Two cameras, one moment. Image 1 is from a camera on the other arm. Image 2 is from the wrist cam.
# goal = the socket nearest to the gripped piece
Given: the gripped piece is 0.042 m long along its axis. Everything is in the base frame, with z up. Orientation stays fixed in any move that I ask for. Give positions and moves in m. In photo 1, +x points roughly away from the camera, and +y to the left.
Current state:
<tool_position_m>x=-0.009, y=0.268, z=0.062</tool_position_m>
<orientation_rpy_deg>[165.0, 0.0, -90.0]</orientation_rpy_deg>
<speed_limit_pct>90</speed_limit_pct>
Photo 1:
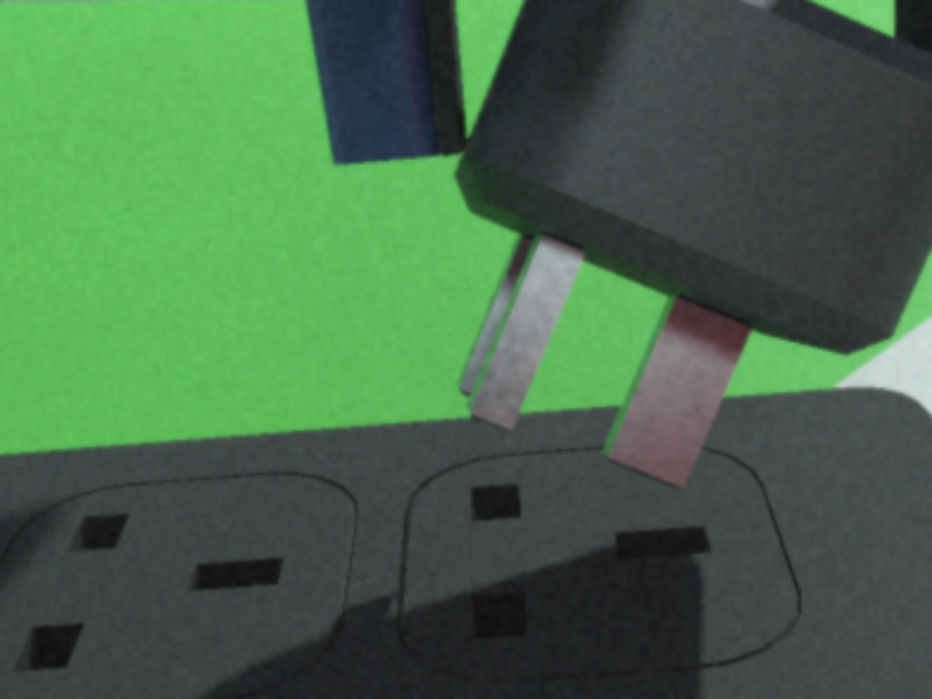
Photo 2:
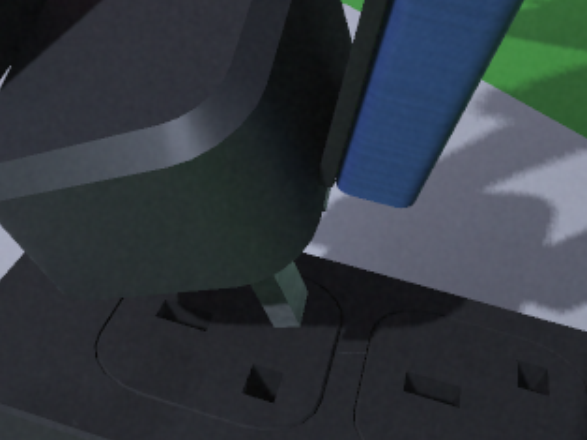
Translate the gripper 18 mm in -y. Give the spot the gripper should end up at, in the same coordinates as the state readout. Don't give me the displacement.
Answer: x=-0.009, y=0.250, z=0.062

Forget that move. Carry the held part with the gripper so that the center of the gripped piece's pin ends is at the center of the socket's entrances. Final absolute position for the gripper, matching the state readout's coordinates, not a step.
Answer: x=-0.007, y=0.267, z=0.049
